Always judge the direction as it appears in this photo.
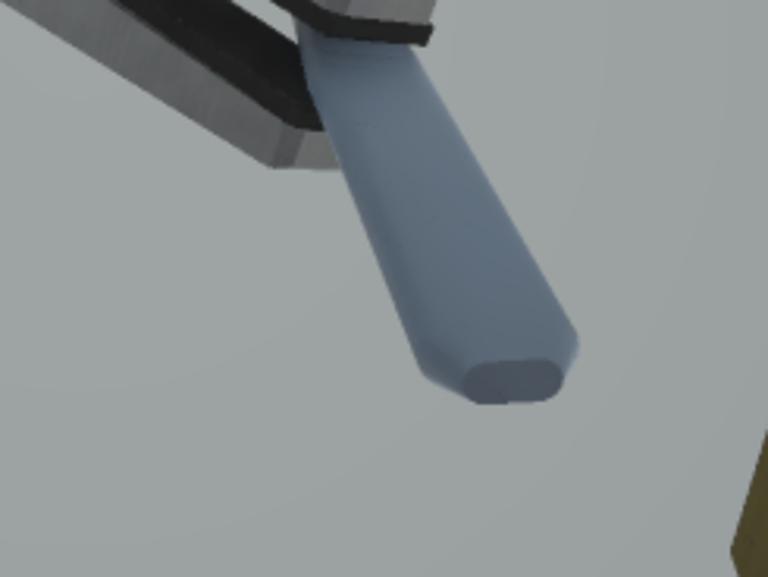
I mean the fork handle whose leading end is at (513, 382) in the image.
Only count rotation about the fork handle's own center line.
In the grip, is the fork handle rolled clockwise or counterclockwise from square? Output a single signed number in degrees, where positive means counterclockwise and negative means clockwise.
19
